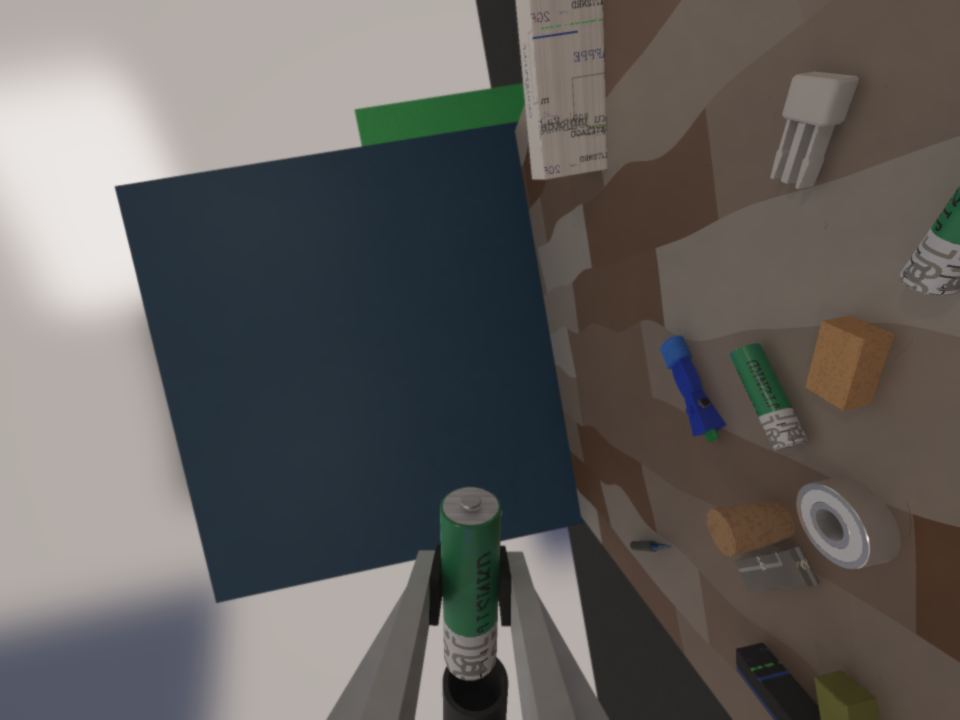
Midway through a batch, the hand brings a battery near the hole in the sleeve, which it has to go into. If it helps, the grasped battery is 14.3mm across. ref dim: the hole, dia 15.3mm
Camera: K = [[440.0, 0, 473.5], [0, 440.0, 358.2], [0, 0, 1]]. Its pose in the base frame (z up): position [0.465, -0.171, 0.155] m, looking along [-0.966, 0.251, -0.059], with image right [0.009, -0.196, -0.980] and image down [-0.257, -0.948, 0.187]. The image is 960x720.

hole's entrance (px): (475, 680)
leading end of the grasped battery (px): (470, 654)
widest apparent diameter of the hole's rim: 58 px
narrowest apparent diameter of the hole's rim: 55 px
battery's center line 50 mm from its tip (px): (470, 505)
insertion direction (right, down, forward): [-0.01, 0.93, 0.36]
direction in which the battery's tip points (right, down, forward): [0.00, 0.93, 0.36]
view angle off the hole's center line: 32.6°
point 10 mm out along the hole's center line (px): (475, 655)
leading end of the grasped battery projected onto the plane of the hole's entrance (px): (470, 675)

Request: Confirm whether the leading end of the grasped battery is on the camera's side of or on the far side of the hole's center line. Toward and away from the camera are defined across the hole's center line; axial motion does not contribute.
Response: far side

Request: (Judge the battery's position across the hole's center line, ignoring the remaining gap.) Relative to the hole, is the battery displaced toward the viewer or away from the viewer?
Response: Away from the viewer

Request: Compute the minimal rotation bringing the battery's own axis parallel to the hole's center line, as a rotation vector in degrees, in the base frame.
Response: [0, 0, 0]

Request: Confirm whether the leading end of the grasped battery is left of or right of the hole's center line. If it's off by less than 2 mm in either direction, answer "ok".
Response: ok

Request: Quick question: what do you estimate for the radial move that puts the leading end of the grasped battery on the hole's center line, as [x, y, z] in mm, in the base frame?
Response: [1.2, -1.2, -1.3]

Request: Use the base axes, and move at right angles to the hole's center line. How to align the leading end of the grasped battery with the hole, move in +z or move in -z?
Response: -z
